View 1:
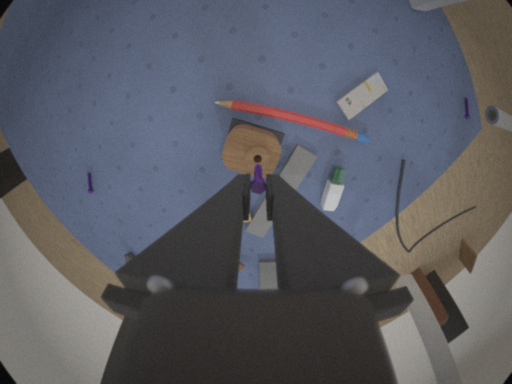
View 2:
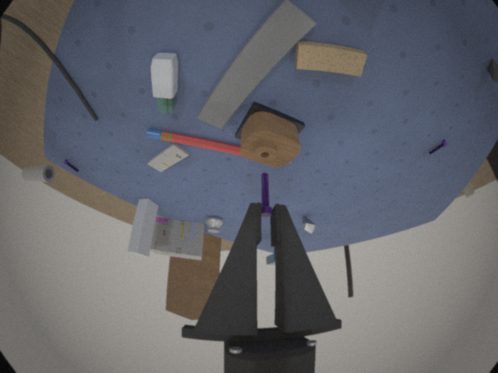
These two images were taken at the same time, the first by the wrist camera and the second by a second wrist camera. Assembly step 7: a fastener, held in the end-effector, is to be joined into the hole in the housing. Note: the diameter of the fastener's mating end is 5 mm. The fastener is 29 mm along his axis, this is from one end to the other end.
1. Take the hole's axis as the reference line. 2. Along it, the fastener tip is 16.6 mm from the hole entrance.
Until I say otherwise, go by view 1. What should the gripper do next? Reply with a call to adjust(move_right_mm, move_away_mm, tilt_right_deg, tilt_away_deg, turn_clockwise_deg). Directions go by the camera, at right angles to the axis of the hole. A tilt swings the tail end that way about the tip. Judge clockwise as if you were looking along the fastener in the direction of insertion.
adjust(-0.5, -0.1, 0, 0, 0)
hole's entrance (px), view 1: [257, 158]
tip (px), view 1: [258, 167]
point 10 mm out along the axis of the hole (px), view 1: [257, 163]
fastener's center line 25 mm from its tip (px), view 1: [258, 184]
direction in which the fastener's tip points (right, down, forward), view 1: [-0.01, -0.47, 0.88]
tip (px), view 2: [264, 174]
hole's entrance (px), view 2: [264, 155]
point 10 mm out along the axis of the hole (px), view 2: [265, 166]
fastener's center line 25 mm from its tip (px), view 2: [265, 209]
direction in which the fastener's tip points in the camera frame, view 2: [0.01, -0.87, 0.50]
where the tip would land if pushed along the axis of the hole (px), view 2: [264, 154]
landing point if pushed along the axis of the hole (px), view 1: [258, 159]
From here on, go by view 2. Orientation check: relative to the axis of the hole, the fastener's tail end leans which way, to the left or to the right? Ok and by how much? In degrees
0°
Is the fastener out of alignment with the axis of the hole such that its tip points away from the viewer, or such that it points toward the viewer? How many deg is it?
0°
